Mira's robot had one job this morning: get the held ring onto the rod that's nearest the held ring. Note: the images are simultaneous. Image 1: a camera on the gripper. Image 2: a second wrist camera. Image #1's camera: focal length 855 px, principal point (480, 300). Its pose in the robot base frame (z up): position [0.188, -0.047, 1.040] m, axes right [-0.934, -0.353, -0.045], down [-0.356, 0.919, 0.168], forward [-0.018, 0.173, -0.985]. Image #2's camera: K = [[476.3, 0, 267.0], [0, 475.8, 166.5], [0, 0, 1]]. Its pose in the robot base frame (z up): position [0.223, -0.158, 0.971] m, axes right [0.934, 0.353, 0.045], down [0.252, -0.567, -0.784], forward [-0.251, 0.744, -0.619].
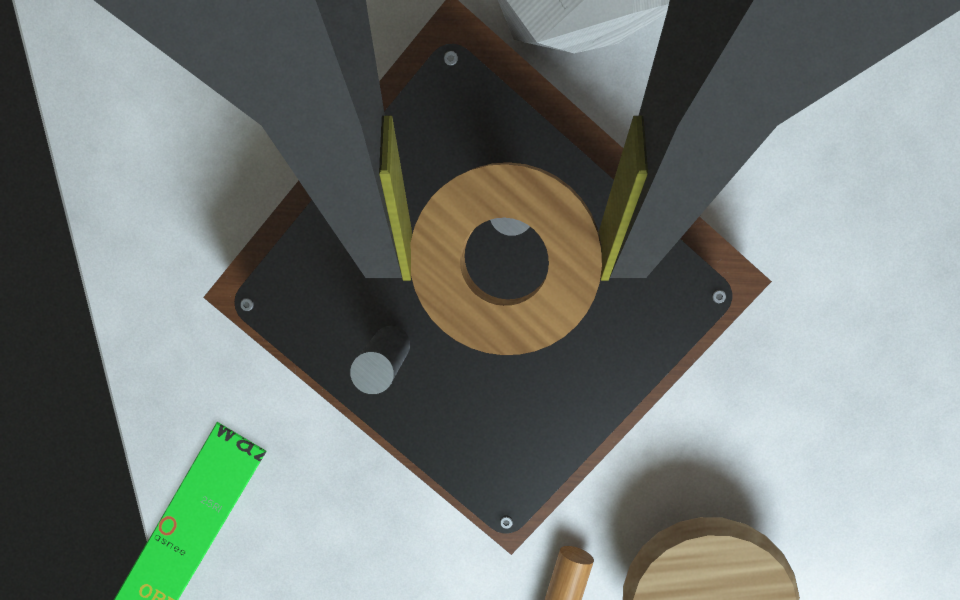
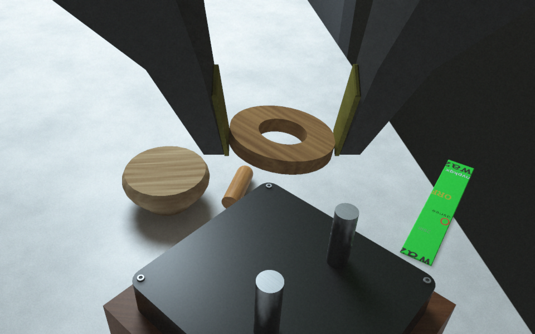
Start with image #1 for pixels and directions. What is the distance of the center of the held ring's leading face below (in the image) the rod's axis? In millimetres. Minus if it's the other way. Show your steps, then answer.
Leading end at (507, 257), rod at (511, 213)
Gap along the axis ≈ 71.3 mm
Pushed straight on, it lands at (510, 226)
Its miss has a component of 13.6 px toward the bottom of the picture
Scale that way ≈ 3.6 px/mm
Offset = 13.6 / 3.6 = 3.8 mm
Answer: 3.8
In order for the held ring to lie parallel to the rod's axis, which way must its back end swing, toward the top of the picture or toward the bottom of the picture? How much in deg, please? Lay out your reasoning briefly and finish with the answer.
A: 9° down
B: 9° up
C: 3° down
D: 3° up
Leading end at (507, 257)
10 mm back along its center line: (501, 266)
If it were straight, that would be at (506, 263)
The difference has a component of 3.3 px toward the bottom of the picture
At about 5.36 px/mm, that's 3.3 / 5.36 = 0.6 mm
Its back end leans asin(0.6 / 10) = 3° that way, so its leading end points toward the top of the picture
Answer: D
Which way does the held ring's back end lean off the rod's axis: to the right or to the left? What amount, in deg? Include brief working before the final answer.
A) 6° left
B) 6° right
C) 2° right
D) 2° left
Leading end at (507, 257)
10 mm back along its center line: (501, 266)
If it were straight, that would be at (506, 263)
The difference has a component of 5.6 px to the left
At about 5.4 px/mm, that's 5.6 / 5.4 = 1.0 mm
Its back end leans asin(1.0 / 10) = 6° that way, so its leading end points to the right
Answer: A
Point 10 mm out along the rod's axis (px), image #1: (511, 215)
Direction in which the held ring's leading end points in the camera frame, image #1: [0.15, -0.23, 0.96]
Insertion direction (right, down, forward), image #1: [0.05, -0.17, 0.98]
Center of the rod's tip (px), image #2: (270, 281)
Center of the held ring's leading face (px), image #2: (280, 144)
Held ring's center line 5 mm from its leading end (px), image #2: (282, 132)
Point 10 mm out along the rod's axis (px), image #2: (271, 266)
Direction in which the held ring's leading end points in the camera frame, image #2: [-0.15, 0.81, 0.56]
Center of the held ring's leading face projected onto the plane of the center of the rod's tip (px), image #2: (270, 274)
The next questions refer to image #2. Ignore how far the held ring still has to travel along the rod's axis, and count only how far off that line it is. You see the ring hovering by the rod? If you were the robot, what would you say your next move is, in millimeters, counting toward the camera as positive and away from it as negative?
+3.8 mm
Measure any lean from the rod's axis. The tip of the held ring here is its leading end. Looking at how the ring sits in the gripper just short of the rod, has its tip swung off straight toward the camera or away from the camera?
Its tip has swung 4° toward the camera.
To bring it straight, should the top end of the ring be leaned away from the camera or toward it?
Lean it 4 degrees toward the camera.
